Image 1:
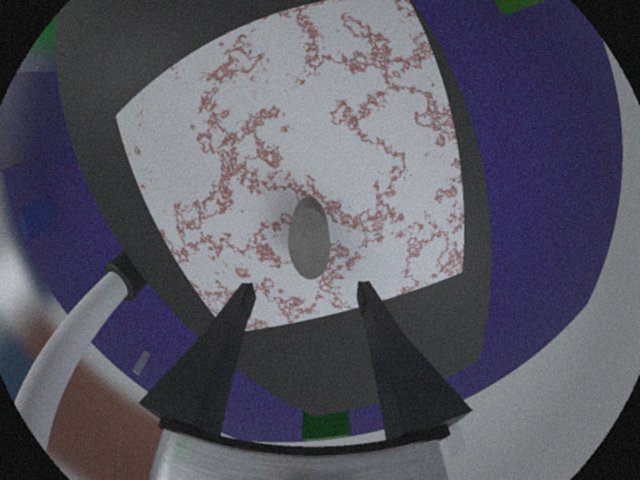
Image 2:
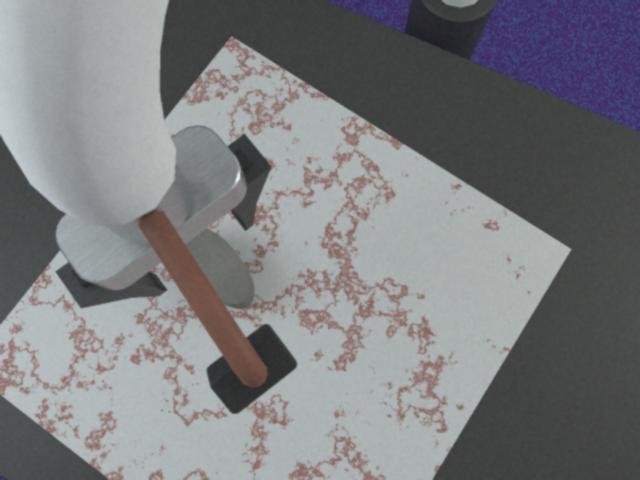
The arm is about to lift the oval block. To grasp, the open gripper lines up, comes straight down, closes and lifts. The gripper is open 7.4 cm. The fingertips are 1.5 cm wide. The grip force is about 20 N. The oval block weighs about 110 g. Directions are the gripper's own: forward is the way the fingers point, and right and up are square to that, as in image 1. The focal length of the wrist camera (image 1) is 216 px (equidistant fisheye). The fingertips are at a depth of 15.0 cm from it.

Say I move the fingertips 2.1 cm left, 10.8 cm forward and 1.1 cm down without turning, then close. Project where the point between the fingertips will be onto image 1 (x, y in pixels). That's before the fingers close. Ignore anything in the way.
(291, 239)

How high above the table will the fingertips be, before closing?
1.6 cm

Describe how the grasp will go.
A finger hits the oval block on the way in.
